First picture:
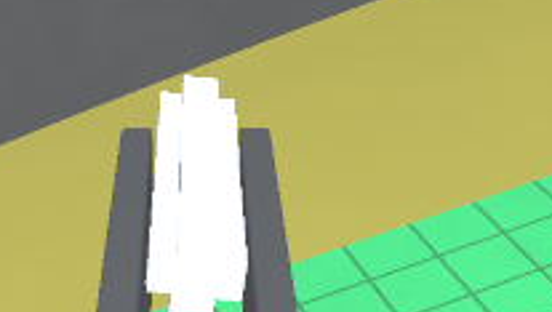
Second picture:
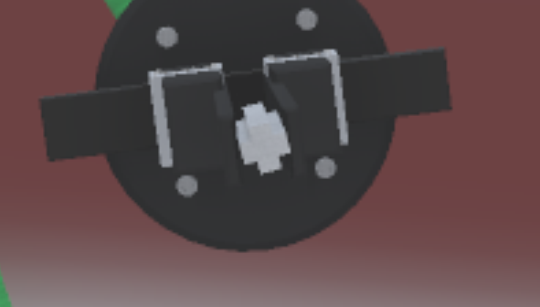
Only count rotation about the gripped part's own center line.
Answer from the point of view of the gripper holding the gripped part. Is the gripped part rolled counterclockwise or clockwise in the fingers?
Clockwise
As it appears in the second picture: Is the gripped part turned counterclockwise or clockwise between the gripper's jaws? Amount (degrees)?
Counterclockwise, 8°
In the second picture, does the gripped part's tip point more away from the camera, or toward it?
Toward
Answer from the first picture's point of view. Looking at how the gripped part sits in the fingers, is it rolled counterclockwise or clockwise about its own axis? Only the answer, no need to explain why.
Clockwise
